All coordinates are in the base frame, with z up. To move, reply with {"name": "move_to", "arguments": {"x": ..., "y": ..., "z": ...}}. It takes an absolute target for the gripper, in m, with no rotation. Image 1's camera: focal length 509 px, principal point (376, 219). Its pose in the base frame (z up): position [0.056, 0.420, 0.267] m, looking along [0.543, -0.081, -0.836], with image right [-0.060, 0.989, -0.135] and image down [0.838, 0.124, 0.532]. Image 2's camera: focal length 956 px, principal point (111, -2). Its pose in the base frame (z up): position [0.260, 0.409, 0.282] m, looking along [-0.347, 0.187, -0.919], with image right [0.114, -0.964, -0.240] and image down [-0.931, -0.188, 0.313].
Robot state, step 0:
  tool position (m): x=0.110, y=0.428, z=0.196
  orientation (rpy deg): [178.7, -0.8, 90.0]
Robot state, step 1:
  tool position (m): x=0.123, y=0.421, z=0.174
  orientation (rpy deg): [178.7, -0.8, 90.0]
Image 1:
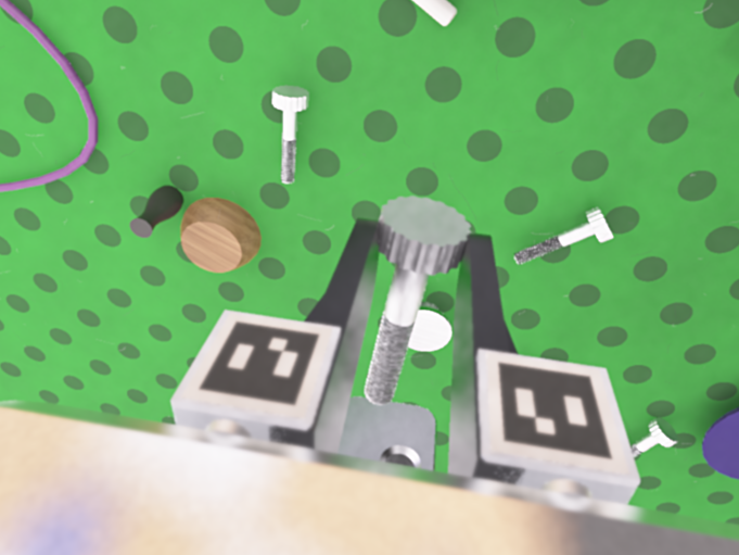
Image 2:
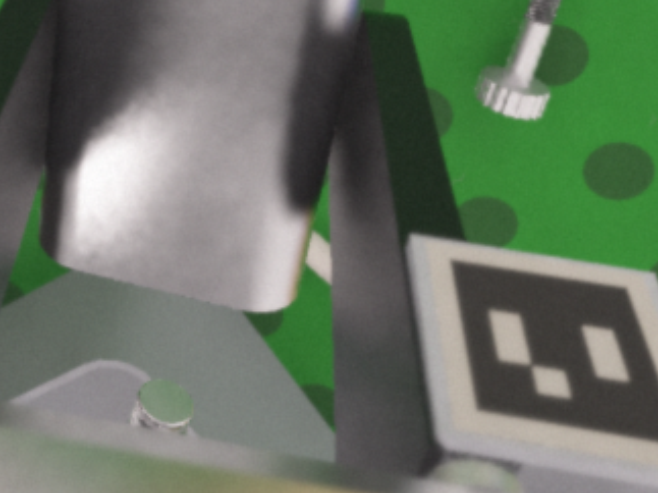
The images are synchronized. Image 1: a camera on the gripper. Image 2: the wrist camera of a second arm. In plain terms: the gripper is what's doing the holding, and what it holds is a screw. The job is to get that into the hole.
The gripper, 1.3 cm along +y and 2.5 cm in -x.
{"name": "move_to", "arguments": {"x": 0.098, "y": 0.434, "z": 0.174}}

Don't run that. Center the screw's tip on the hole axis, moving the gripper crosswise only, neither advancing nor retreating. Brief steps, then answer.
Now at x=0.123, y=0.421, z=0.174
Move by x=0.000, y=0.008, z=0.001
x: 0.123 + 0.000 = 0.123
y: 0.421 + 0.008 = 0.429
z: 0.174 + 0.001 = 0.175
So: {"name": "move_to", "arguments": {"x": 0.123, "y": 0.429, "z": 0.175}}

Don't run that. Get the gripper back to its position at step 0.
{"name": "move_to", "arguments": {"x": 0.110, "y": 0.428, "z": 0.196}}
